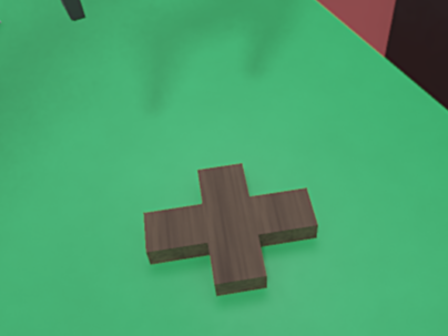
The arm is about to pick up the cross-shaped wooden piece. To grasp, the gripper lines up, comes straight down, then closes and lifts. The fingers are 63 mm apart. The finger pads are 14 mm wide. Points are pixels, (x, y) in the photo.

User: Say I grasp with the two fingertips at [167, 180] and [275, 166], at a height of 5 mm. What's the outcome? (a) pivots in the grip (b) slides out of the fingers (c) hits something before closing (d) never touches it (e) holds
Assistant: e
